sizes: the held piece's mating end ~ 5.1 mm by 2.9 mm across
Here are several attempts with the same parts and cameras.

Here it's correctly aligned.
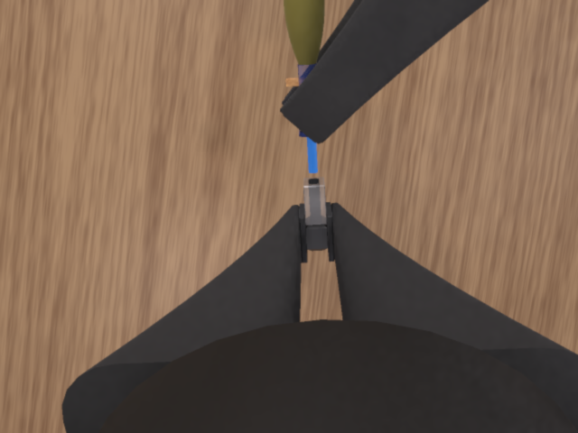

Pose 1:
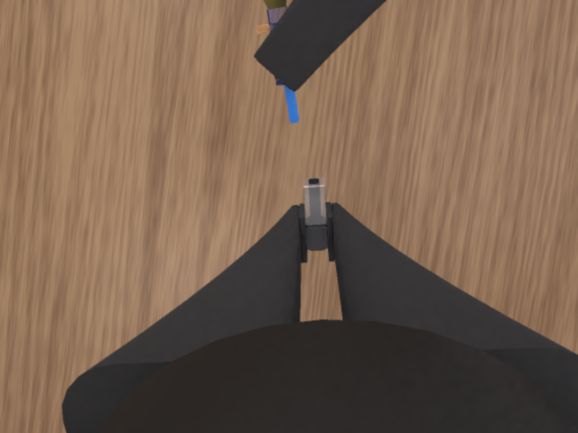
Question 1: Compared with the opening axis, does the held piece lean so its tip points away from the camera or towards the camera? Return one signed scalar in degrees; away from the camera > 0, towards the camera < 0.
2
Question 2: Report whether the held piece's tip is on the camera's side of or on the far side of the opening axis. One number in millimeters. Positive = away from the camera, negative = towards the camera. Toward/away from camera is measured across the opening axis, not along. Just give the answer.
2.5
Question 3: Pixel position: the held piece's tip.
(294, 121)

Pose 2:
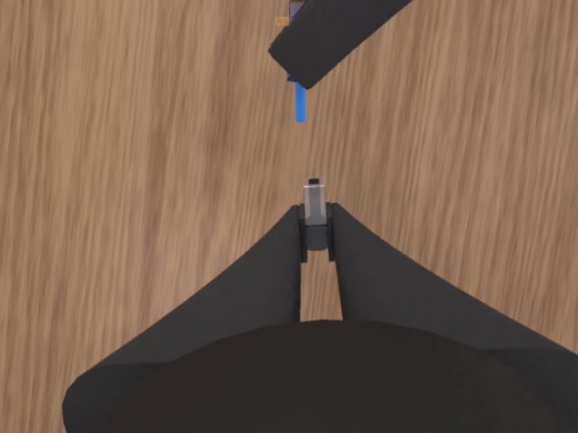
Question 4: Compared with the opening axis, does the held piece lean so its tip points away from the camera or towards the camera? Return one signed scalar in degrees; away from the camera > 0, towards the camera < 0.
3
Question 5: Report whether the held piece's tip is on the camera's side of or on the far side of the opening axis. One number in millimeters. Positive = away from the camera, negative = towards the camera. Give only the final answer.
-1.6
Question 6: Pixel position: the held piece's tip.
(300, 120)
